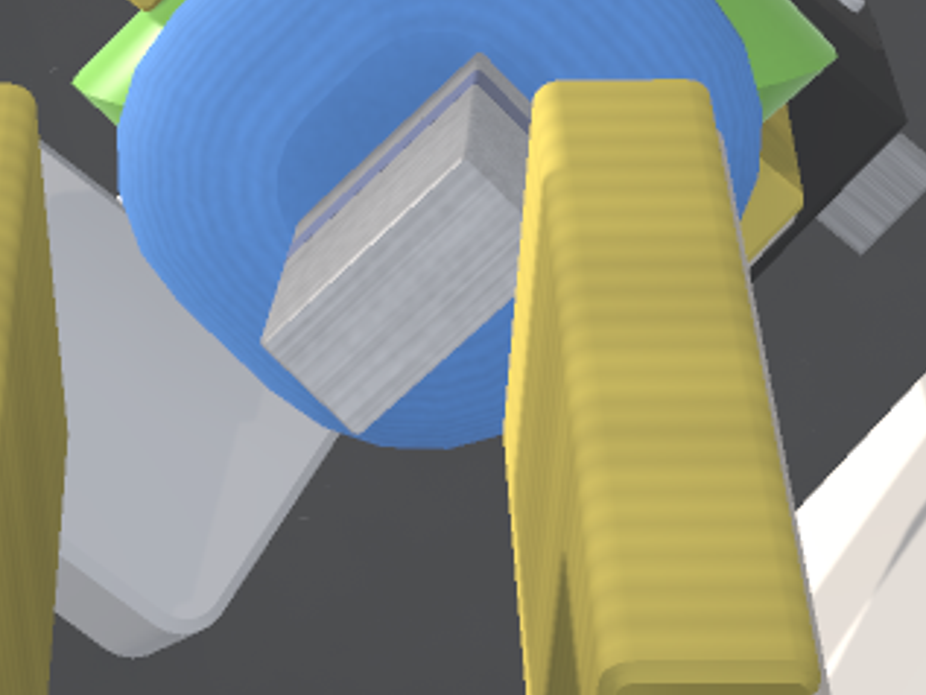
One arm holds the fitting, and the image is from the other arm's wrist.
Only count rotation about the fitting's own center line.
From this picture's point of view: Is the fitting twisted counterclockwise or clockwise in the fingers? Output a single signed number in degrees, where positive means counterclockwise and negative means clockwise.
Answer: -6.0
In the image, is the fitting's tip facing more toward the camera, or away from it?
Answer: Toward
